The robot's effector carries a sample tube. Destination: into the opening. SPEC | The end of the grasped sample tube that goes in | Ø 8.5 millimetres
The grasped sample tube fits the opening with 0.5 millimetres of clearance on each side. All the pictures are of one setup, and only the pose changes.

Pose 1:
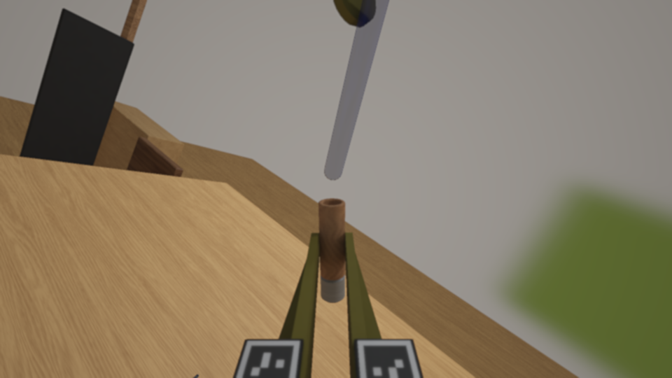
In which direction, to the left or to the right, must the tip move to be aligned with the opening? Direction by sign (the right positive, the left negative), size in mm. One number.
0.1
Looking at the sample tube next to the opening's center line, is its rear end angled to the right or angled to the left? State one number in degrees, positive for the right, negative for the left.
13
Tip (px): (331, 178)

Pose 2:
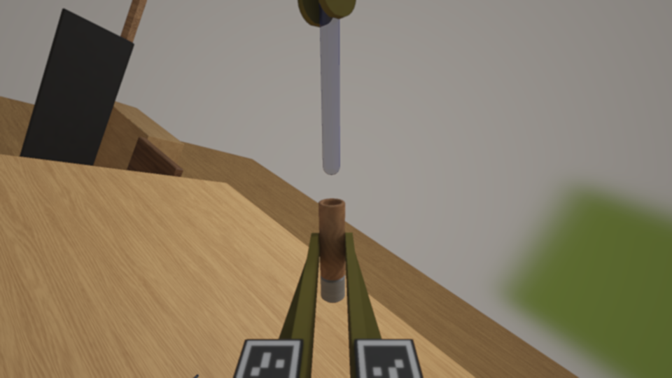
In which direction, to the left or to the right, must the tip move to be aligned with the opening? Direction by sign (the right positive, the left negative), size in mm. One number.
0.0
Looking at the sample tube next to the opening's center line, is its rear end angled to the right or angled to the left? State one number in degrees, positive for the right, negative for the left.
0
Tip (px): (331, 174)

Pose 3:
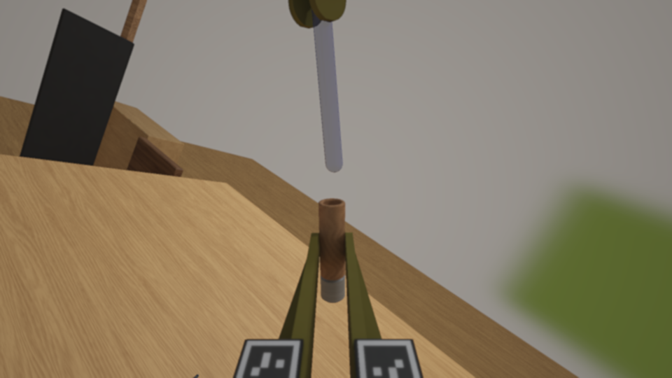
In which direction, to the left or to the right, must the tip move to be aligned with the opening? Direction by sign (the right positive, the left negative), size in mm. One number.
-1.6
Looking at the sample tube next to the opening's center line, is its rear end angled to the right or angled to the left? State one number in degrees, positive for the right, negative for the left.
-4
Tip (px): (334, 172)

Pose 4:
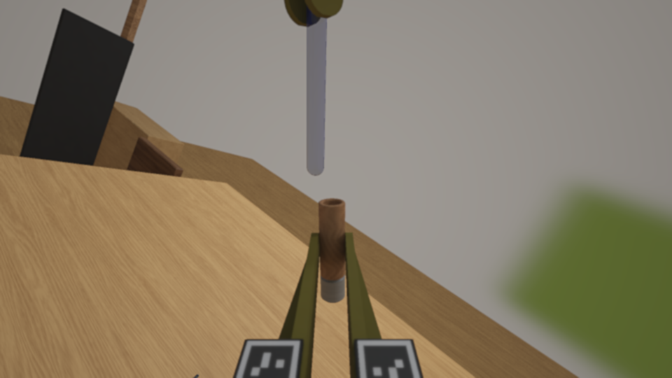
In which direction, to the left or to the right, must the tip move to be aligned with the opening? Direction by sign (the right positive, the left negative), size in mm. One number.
7.9
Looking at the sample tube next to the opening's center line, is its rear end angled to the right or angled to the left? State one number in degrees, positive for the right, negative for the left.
2
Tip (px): (315, 175)

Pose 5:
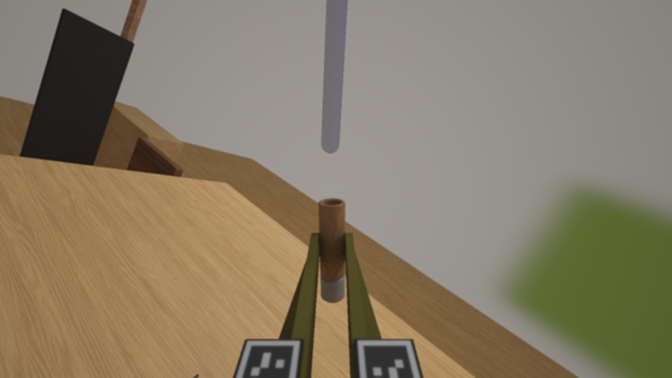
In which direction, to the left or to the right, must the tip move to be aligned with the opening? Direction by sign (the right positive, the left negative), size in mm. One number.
0.6
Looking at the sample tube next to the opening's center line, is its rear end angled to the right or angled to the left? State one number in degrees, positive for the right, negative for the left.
3
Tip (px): (329, 153)

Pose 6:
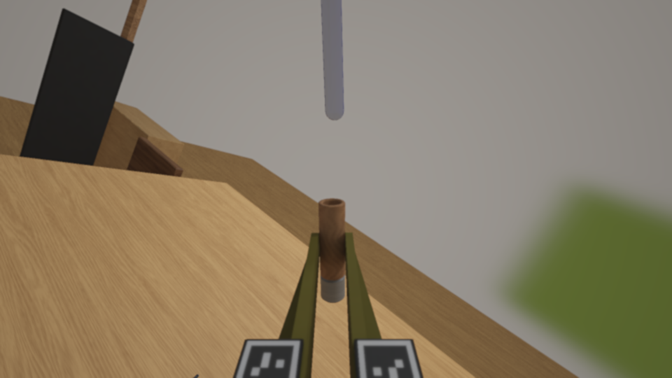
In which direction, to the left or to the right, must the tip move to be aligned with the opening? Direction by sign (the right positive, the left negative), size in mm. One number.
-1.8
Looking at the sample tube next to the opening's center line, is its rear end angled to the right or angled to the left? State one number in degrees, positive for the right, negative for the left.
-1
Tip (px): (334, 120)

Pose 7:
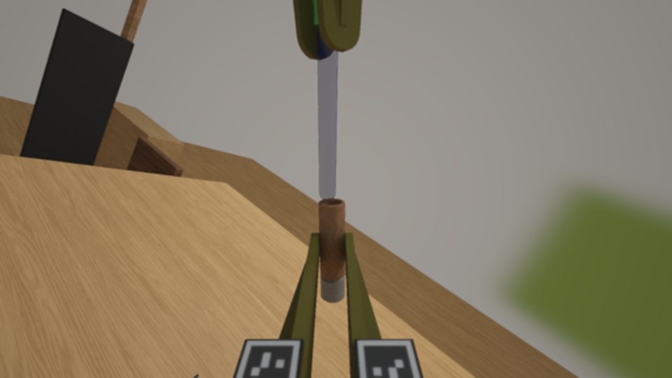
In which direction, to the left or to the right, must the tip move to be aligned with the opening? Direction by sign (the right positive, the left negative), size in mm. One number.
2.2
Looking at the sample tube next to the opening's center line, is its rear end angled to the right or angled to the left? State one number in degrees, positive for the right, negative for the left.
1
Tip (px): (327, 199)

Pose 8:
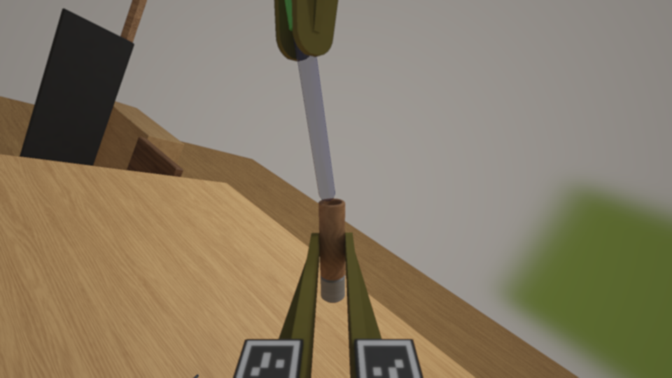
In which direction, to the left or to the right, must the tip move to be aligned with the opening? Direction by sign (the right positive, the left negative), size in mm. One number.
1.9
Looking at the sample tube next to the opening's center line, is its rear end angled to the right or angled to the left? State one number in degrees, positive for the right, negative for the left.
-7
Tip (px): (328, 200)
